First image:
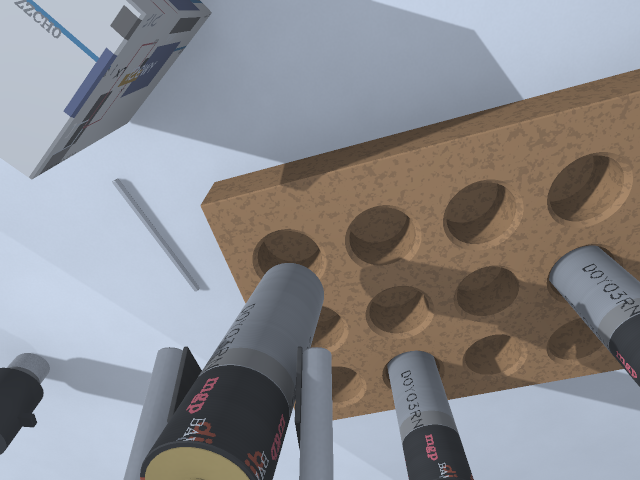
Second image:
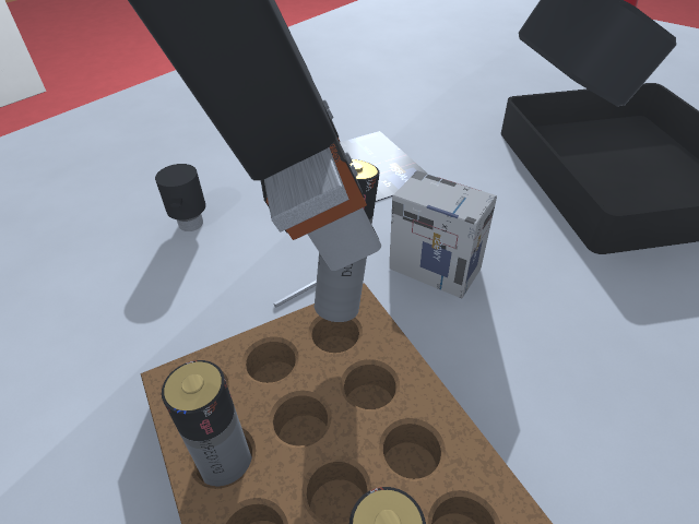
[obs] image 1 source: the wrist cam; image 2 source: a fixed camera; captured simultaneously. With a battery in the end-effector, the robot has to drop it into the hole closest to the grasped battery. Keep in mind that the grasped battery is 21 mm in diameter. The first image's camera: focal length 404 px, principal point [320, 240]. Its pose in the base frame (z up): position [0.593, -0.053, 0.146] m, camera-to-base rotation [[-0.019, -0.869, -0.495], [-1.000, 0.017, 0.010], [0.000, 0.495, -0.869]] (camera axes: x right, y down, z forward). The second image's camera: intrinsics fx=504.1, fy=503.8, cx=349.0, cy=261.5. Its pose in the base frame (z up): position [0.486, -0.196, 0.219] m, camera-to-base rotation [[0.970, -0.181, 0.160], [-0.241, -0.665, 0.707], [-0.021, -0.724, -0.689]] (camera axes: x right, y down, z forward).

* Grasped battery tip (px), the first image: [292, 292]
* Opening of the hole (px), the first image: [289, 261]
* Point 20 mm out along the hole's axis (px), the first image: [285, 295]
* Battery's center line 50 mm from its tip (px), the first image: [241, 404]
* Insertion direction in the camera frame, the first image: [0.00, -0.49, 0.87]
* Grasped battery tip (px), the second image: [336, 308]
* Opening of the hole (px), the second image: [335, 331]
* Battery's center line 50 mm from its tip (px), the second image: [348, 213]
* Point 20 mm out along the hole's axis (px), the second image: [333, 304]
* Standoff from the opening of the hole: 0.0197 m
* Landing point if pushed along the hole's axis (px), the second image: [338, 334]
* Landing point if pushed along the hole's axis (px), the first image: [295, 259]

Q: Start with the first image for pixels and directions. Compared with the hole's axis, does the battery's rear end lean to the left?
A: Yes

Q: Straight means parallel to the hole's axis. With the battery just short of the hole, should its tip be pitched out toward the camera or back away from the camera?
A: Out toward the camera

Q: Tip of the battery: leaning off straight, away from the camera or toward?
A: Away

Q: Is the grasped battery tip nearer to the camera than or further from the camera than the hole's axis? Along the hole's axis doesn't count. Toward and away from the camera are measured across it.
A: Nearer
